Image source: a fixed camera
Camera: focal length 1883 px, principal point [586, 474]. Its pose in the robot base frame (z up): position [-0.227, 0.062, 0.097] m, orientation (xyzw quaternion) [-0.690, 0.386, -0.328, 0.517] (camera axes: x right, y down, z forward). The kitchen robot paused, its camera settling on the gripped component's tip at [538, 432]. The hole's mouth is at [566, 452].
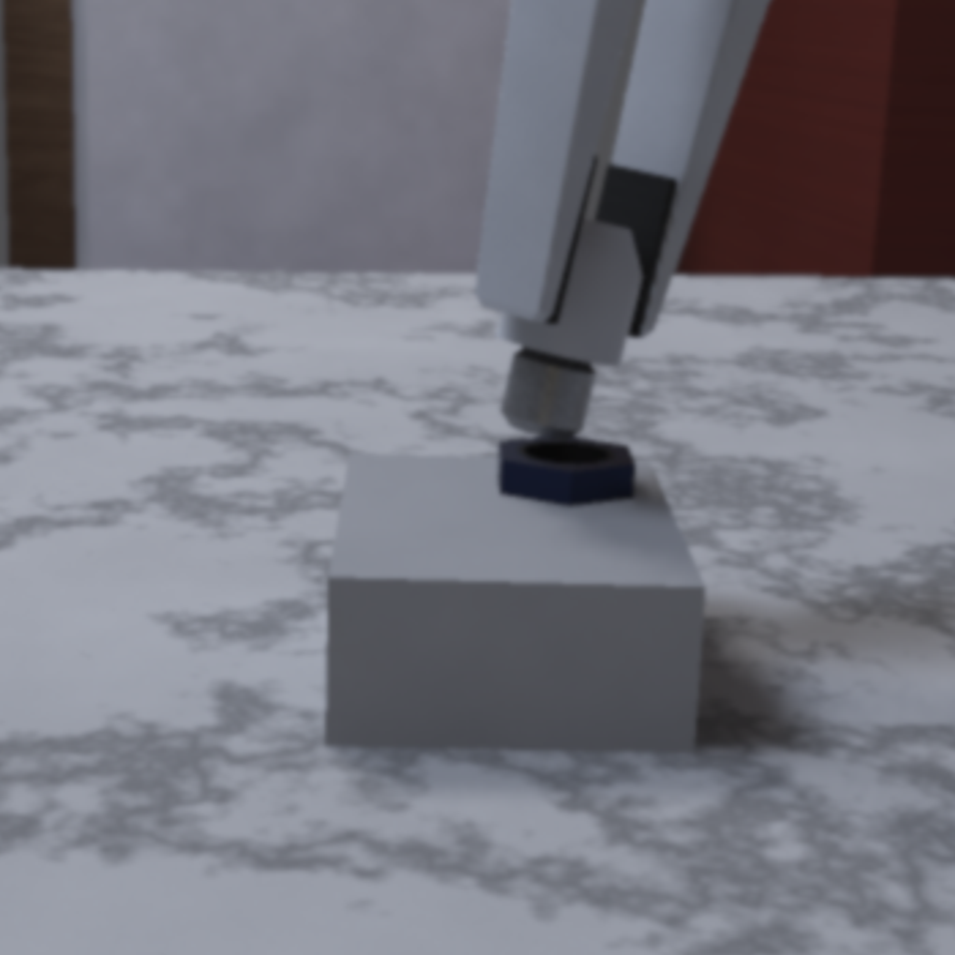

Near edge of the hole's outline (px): [565, 462]
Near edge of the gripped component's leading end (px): [538, 435]
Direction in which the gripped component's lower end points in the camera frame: [-0.24, 0.96, 0.13]
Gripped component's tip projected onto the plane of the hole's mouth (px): [537, 458]
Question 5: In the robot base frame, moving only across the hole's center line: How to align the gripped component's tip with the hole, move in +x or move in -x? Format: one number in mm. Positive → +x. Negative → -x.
7.0
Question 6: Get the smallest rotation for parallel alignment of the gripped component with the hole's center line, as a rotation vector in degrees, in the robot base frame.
[-6, -11, 0]
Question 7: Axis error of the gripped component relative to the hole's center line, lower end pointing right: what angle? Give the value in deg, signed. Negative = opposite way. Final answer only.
-11
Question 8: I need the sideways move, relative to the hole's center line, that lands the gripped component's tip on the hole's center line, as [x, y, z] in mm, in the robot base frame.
[7.0, -1.6, 0.0]
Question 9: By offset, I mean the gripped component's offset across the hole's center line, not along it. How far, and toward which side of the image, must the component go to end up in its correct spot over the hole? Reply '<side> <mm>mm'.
right 4.8mm
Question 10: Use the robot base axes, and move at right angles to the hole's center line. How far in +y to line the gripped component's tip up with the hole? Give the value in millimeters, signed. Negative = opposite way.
-1.6
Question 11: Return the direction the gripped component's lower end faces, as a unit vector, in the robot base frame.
[-0.19, 0.10, -0.98]
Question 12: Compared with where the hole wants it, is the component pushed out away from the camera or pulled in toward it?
Pulled in
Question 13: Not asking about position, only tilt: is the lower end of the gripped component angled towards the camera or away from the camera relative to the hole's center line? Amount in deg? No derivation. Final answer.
Towards, 7 deg
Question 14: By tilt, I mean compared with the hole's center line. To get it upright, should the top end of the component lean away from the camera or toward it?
toward
